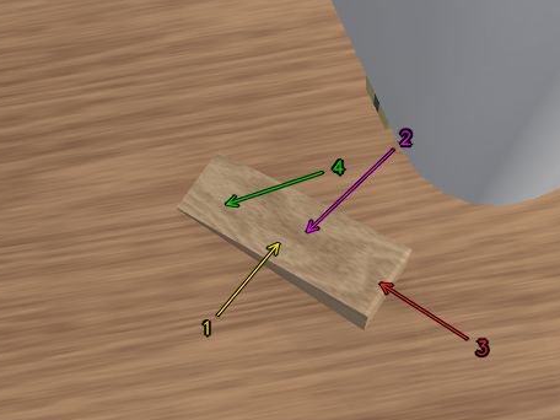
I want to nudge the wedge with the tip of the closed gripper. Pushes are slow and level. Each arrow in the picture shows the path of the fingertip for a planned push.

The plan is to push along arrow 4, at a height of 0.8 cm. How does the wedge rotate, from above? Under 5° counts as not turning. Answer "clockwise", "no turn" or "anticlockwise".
anticlockwise
